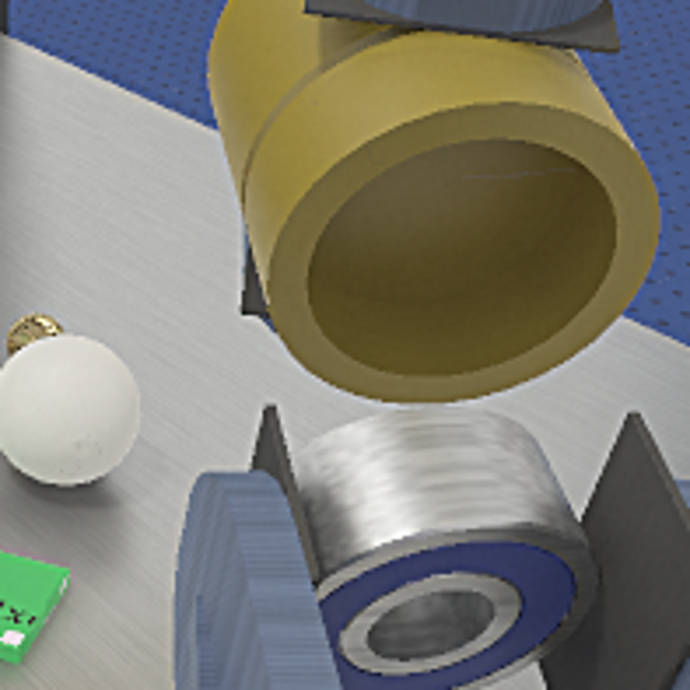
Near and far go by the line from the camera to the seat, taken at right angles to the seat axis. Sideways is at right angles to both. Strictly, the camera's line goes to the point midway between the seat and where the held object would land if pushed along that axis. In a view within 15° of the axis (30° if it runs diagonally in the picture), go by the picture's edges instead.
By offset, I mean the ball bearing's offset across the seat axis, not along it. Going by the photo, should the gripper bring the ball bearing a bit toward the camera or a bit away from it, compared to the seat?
A bit toward the camera, 3.1 mm.

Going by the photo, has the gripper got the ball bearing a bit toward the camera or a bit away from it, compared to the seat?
A bit away from the camera, 3.1 mm.

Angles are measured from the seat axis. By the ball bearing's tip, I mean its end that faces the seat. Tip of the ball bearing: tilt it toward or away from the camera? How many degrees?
Away, 9°

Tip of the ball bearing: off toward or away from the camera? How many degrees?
Toward, 9°

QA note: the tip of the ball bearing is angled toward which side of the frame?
Left

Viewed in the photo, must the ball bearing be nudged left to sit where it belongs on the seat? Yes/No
No

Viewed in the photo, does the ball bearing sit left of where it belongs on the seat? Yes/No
Yes

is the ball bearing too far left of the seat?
yes
